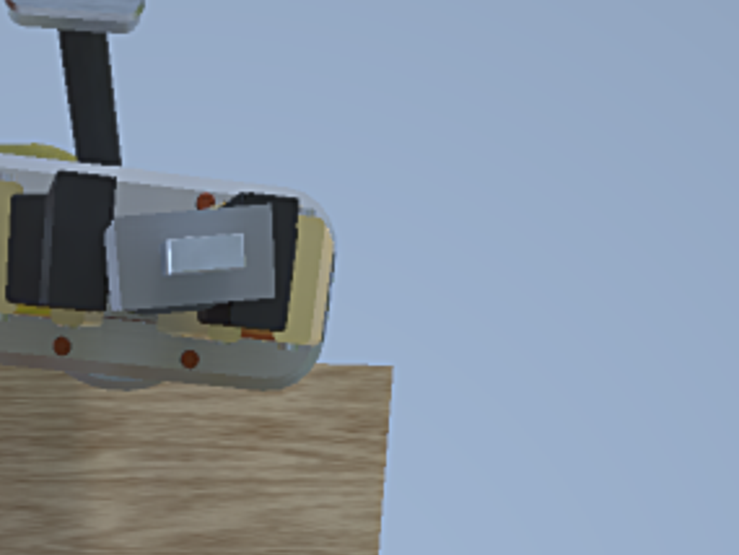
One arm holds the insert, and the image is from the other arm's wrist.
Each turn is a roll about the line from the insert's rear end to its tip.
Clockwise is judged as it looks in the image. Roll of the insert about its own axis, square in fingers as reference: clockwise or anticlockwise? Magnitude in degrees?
Anticlockwise, 10.3 degrees
